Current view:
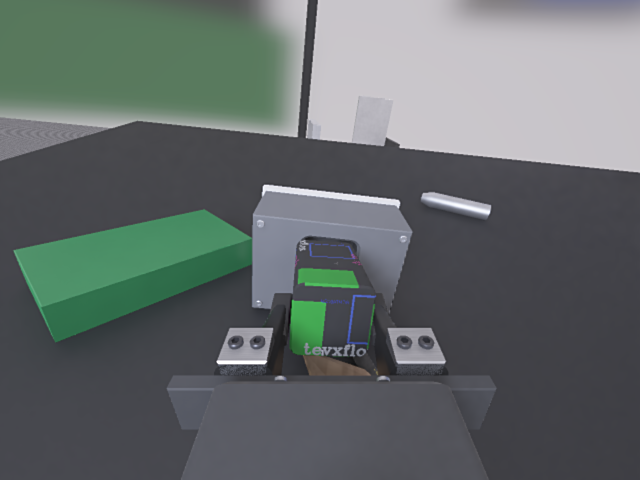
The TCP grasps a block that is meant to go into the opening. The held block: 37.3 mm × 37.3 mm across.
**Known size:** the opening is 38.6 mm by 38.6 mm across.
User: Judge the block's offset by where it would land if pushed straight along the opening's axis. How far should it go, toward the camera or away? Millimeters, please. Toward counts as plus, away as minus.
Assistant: -5.1 mm
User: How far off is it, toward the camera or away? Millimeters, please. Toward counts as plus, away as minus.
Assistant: +5.1 mm
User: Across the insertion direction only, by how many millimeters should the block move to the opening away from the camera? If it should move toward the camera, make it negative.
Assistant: +5.1 mm
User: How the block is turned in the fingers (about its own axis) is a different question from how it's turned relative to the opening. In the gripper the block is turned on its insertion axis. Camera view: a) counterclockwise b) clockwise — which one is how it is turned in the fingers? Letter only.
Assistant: b
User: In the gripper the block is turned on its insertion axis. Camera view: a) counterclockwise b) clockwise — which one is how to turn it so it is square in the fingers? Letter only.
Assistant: a
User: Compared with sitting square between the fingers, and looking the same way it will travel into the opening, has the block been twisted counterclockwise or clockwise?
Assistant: clockwise
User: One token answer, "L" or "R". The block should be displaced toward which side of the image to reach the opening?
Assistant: R
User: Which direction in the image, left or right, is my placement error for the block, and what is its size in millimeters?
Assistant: Left, 3.1 mm
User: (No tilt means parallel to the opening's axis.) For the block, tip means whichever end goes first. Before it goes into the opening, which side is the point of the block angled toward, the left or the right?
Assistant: It's angled toward the left.
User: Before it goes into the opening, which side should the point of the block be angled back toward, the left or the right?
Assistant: It should be angled back toward the right.
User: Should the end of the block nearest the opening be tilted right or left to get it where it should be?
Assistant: right
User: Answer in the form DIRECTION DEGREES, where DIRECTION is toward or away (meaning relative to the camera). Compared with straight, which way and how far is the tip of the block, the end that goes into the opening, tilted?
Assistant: away 11
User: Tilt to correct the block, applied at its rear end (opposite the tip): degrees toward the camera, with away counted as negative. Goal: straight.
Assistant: -11°
